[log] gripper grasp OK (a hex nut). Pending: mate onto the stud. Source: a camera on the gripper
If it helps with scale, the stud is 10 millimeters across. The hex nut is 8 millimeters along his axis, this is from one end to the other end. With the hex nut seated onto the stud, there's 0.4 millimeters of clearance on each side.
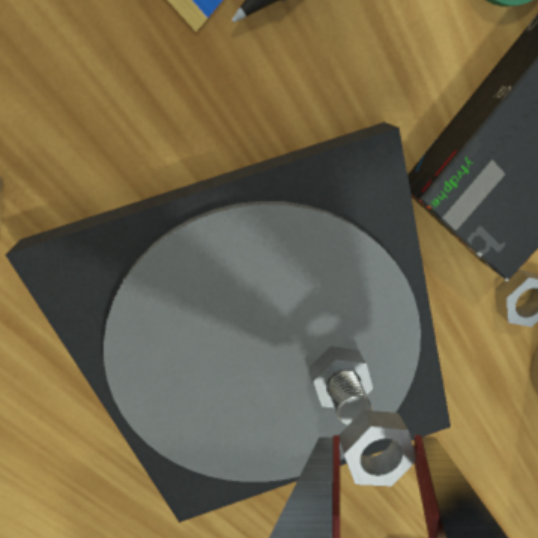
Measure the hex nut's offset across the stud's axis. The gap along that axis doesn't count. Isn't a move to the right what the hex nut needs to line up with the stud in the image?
No

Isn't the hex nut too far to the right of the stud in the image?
Yes

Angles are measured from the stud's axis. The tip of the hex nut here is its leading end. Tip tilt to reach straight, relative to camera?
6° toward the camera.

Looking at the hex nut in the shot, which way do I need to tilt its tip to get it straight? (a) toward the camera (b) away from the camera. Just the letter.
a

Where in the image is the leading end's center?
[372, 438]

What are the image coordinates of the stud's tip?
[354, 411]

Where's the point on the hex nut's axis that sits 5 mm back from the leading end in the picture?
[377, 449]

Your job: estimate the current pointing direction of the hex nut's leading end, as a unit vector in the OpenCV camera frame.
[-0.20, -0.43, 0.88]

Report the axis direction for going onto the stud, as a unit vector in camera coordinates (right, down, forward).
[-0.22, -0.51, 0.83]

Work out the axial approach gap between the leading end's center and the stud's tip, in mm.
12.3 mm

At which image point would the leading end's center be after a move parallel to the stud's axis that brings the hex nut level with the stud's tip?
[360, 410]

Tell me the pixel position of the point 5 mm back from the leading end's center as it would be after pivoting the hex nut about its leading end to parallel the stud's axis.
[378, 450]
